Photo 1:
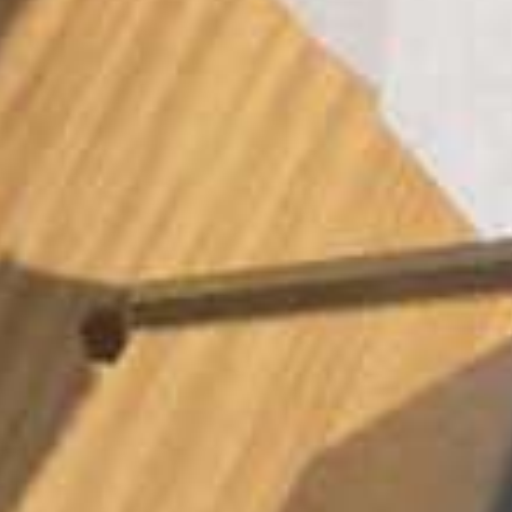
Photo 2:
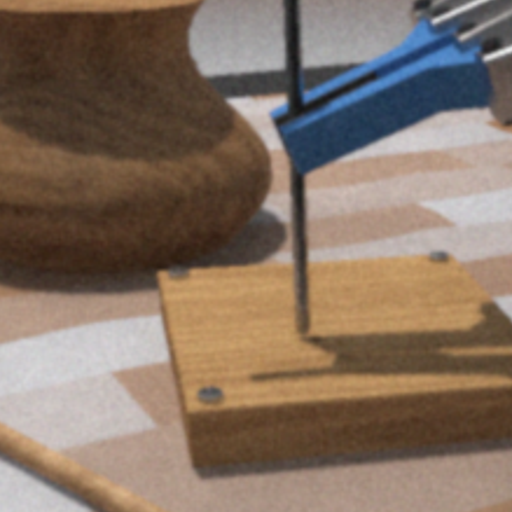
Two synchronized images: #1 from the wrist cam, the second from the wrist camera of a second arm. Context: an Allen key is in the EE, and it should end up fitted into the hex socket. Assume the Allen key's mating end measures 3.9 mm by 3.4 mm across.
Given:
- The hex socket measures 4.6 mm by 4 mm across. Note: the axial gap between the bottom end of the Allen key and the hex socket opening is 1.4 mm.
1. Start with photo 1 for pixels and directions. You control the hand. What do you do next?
Tilt the Allen key's back end 6 degrees toward the top of the picture and 5 degrees toward the viewer, pivoting on its leading end. Shift the Allen key 1.1 mm toward the bottom of the picture and 2.8 mm toward the viewer. Then push it straight in.
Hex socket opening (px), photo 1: [104, 335]
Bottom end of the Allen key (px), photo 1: [143, 308]
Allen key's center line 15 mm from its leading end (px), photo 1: [316, 289]
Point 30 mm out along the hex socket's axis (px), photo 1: [433, 250]
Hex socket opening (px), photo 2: [315, 338]
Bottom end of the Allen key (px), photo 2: [303, 332]
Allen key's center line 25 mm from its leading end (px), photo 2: [299, 228]
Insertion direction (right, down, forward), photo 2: [0.00, 0.85, 0.53]
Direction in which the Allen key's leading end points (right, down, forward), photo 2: [0.02, 0.91, 0.41]
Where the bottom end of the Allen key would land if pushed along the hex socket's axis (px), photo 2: [303, 337]
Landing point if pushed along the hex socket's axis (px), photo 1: [129, 312]
